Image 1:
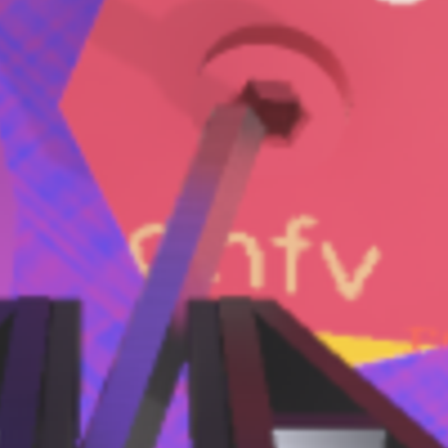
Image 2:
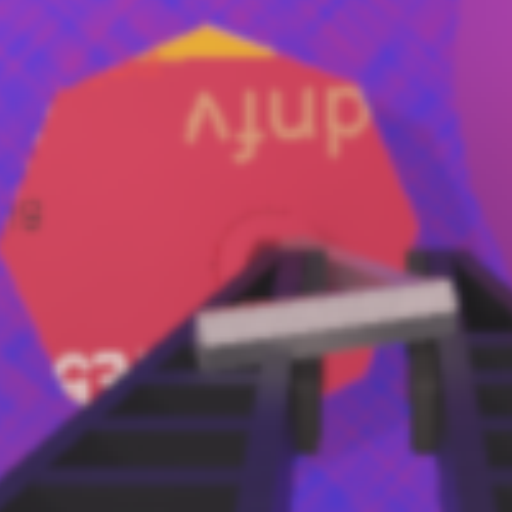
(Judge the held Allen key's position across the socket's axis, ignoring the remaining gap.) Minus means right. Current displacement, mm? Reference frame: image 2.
-2.4 mm
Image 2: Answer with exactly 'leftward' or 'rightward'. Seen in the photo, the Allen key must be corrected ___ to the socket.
leftward
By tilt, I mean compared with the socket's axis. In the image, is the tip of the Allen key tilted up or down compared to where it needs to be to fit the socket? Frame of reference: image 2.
down
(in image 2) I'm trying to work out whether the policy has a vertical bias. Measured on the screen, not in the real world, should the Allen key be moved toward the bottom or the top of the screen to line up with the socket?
Bottom
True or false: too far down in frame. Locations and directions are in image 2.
False
